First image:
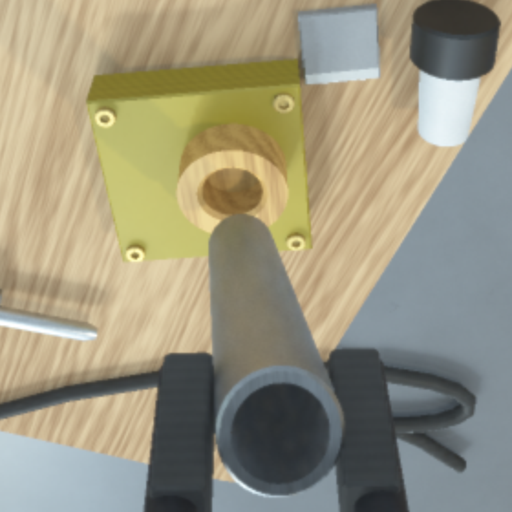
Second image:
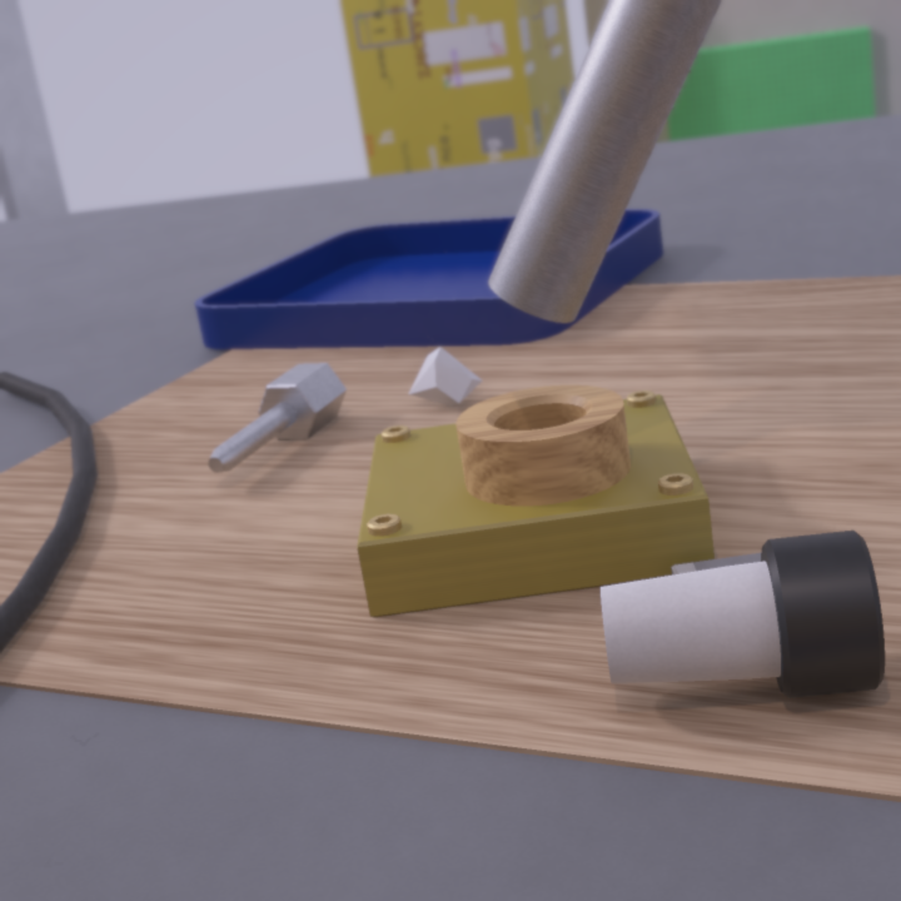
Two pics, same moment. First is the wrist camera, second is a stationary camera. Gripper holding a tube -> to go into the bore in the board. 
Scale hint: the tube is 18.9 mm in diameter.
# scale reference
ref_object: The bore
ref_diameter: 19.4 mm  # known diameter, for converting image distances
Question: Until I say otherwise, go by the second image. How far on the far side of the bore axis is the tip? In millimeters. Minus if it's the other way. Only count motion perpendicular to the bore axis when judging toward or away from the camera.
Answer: -3.1
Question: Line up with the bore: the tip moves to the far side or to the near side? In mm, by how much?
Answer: far side, 3.1 mm
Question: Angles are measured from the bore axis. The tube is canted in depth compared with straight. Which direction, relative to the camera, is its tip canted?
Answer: Away from the camera
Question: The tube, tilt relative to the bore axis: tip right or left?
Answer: left
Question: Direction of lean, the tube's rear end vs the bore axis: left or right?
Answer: right
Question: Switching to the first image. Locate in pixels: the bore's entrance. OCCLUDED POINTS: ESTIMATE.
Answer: [232, 195]
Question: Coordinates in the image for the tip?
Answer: [241, 247]
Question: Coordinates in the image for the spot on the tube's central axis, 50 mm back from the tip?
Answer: [252, 299]
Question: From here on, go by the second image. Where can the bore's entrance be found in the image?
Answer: [539, 411]
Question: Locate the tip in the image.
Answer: [532, 299]
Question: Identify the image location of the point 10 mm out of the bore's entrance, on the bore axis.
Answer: [533, 366]
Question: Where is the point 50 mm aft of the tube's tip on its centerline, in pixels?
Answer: [637, 62]
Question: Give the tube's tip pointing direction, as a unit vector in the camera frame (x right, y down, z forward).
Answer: [-0.37, 0.83, 0.41]
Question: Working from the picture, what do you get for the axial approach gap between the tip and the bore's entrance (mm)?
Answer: 24.7 mm
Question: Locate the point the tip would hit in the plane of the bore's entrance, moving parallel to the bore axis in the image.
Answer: [548, 415]
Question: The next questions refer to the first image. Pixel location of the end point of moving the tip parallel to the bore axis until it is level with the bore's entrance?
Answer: [241, 190]
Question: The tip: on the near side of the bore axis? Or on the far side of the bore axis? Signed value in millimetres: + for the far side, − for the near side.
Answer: -2.0
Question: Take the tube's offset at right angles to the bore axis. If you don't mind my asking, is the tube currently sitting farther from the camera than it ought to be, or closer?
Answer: closer
